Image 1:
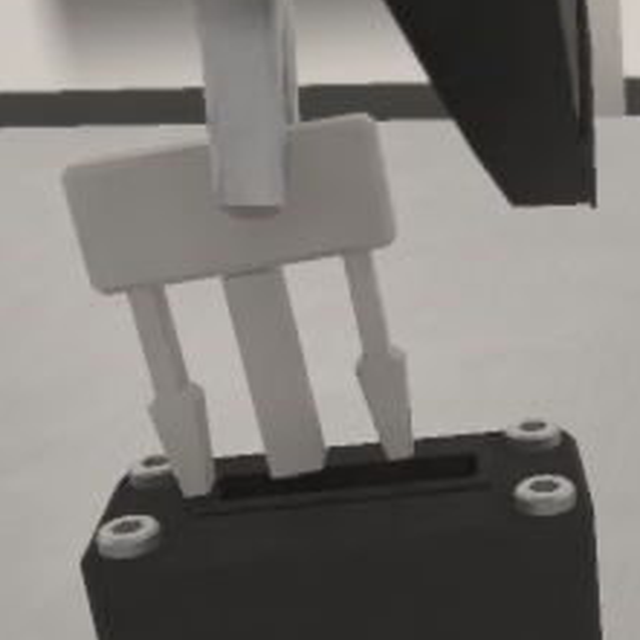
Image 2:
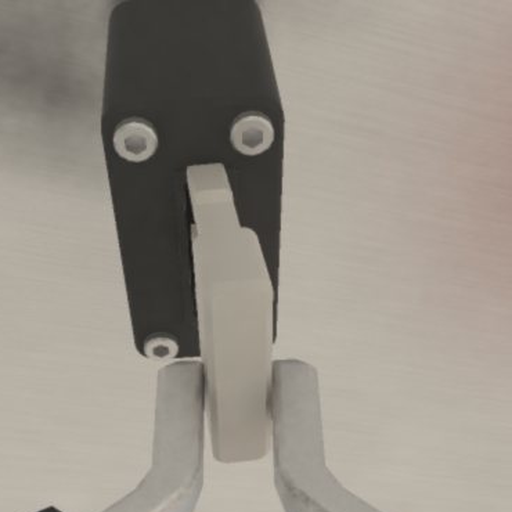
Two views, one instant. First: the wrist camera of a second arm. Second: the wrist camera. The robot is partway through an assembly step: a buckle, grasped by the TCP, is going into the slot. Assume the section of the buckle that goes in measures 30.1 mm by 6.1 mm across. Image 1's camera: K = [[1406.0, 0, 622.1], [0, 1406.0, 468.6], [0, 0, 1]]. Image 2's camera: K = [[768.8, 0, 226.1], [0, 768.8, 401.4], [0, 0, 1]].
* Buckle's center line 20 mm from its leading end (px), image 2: (223, 303)
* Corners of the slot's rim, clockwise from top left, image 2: (182, 181), (226, 179), (230, 316), (193, 318)
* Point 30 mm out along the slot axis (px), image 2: (218, 375)
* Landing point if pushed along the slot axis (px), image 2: (208, 230)
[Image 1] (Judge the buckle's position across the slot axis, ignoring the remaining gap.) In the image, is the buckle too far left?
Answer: Yes
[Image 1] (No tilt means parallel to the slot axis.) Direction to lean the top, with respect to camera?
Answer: Toward the camera.
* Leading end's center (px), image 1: (300, 468)
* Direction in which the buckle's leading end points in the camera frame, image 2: [-0.13, -0.69, 0.72]
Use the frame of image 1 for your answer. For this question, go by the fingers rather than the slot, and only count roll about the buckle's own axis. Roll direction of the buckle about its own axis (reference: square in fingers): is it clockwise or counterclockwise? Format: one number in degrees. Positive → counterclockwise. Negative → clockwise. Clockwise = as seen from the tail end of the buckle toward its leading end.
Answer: 1
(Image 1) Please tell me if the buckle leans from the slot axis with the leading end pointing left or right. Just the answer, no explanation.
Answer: Right
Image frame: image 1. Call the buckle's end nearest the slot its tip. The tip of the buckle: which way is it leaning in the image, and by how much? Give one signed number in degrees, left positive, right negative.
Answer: -5°
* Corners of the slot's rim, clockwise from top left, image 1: (218, 476), (476, 452), (478, 476), (210, 502)
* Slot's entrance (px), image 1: (347, 476)
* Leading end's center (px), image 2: (208, 236)
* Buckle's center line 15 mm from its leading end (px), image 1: (271, 349)
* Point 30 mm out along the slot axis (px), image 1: (313, 232)
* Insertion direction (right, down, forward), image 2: [-0.07, -0.76, 0.65]
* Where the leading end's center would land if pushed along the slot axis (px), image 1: (302, 480)
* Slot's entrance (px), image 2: (208, 254)
